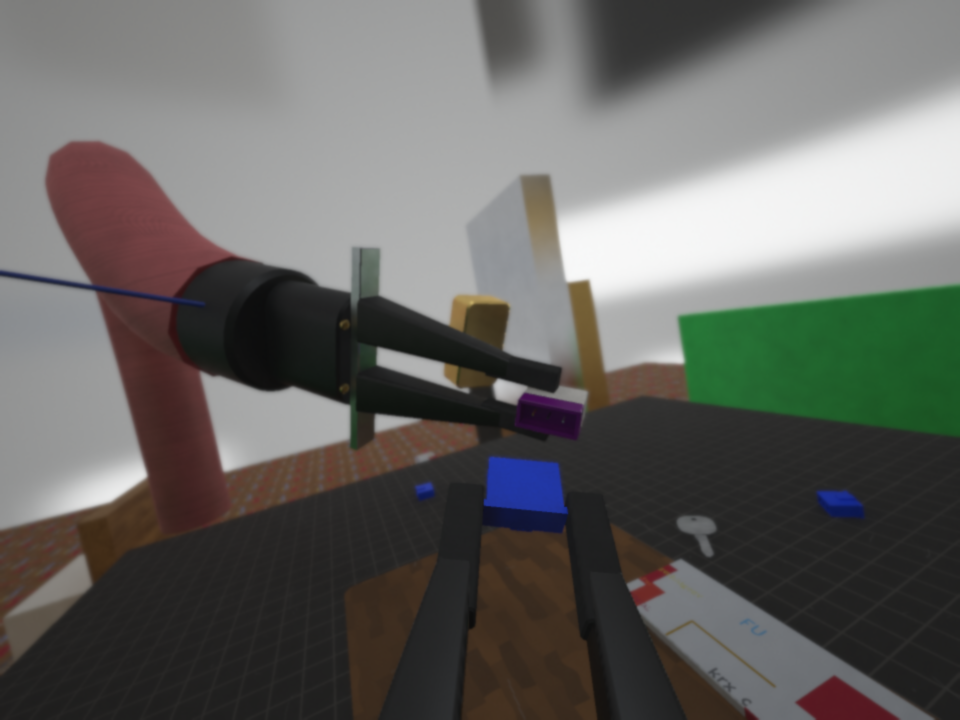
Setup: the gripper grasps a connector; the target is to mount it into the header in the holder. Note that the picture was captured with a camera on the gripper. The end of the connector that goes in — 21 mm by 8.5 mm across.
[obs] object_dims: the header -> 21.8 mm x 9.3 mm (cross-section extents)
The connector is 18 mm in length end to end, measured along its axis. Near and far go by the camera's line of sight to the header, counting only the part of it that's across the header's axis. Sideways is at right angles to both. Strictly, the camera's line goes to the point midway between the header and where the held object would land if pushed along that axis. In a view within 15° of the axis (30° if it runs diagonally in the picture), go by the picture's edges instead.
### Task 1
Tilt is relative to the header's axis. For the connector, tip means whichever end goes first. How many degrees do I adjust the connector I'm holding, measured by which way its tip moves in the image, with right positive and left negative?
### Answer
22°
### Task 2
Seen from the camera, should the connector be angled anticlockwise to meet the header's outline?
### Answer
Yes
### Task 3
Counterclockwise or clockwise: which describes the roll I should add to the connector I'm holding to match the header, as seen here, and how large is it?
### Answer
Counterclockwise, 3°.
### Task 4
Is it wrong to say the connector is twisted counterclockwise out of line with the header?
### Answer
Yes
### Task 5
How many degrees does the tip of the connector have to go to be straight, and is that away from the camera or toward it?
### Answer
11°, away from the camera
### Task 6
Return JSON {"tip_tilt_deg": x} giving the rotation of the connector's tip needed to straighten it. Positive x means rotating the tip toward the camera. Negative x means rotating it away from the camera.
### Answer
{"tip_tilt_deg": -11}
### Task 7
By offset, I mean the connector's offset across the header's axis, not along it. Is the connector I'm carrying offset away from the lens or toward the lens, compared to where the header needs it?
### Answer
It's offset away from the lens.
